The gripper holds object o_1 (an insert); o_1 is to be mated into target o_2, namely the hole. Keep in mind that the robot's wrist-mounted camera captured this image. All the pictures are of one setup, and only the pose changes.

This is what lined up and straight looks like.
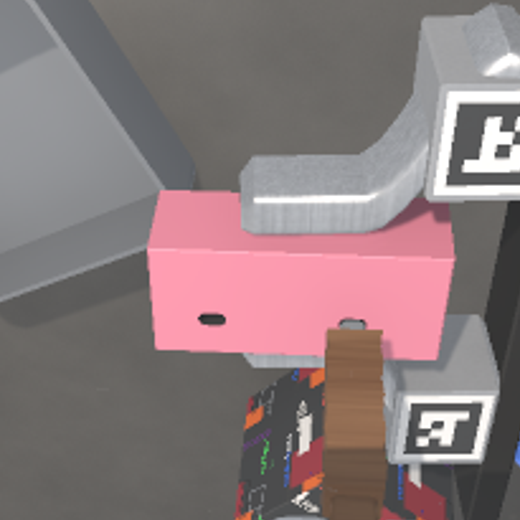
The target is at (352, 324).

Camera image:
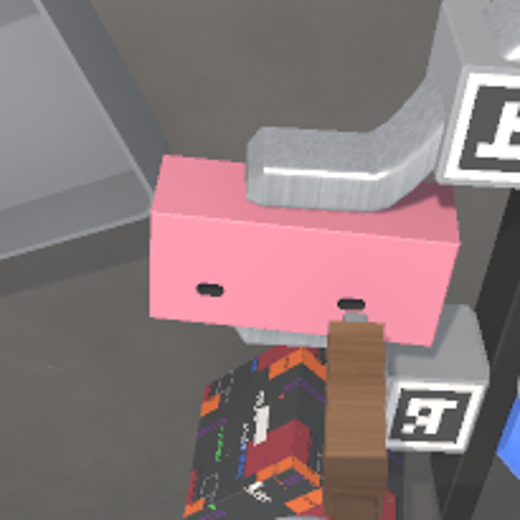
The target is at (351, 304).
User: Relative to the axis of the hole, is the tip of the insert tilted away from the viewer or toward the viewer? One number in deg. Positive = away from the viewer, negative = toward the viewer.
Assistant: -2
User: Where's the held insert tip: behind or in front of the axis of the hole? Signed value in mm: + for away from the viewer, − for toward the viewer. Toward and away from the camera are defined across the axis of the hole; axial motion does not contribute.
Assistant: +1.1
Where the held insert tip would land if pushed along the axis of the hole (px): (355, 310)

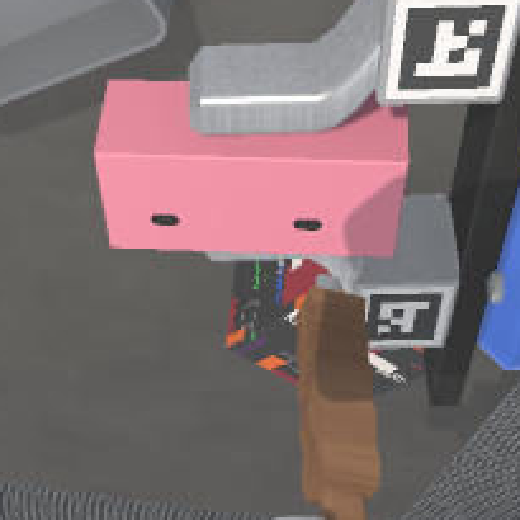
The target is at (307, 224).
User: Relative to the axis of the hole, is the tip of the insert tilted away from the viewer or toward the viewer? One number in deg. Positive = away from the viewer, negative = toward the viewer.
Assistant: 0
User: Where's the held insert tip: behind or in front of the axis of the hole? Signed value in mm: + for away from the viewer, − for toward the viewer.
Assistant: +0.6
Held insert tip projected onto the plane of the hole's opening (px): (329, 228)

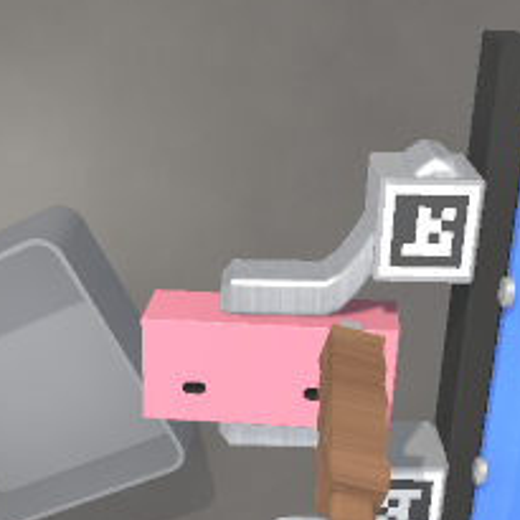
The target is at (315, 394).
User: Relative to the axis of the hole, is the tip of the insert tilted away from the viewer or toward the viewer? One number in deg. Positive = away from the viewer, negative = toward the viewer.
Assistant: -18
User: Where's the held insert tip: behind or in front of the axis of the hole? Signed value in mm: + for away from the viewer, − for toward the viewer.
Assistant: -19.6
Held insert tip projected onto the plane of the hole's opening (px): (351, 288)

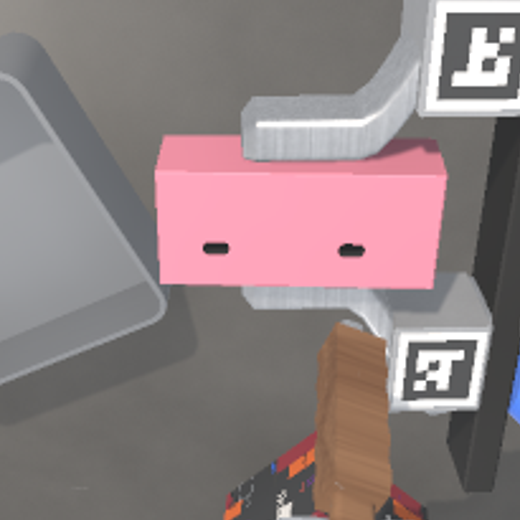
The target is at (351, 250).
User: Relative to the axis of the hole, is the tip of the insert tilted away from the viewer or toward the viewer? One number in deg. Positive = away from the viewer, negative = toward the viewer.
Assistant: -9
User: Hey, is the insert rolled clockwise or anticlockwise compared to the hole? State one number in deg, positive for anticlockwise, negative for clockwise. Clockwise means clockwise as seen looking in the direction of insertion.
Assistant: -22
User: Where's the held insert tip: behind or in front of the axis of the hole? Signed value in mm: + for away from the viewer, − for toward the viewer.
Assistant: +5.9
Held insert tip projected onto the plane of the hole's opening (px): (347, 284)

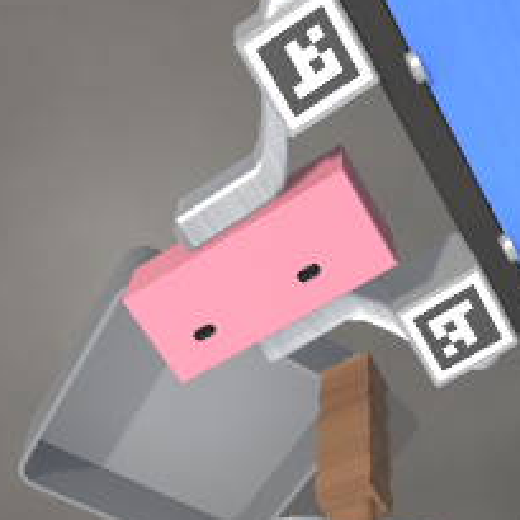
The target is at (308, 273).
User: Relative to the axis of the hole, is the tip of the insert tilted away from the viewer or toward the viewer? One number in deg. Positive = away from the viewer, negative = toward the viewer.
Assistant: -6
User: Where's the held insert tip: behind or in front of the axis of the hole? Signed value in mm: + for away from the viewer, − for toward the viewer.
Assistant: +6.4
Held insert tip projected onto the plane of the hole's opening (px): (349, 306)

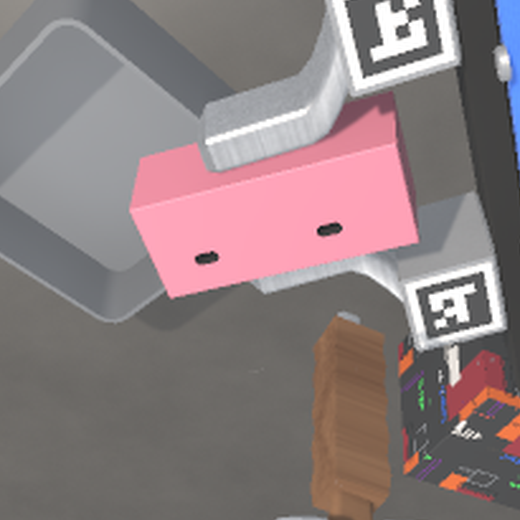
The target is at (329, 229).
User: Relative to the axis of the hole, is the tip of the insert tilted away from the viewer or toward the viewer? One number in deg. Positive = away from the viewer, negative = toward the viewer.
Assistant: 0
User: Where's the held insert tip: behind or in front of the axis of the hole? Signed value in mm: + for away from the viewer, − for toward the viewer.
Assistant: +0.5
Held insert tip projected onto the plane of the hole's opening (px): (347, 231)

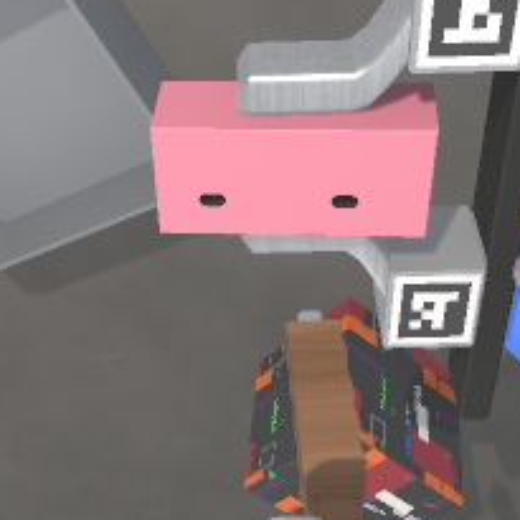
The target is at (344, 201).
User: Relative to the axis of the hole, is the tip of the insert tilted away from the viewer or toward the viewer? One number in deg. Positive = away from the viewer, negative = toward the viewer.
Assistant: -3
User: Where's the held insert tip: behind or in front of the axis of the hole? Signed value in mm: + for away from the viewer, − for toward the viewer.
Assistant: +5.1
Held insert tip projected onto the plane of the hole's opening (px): (313, 228)
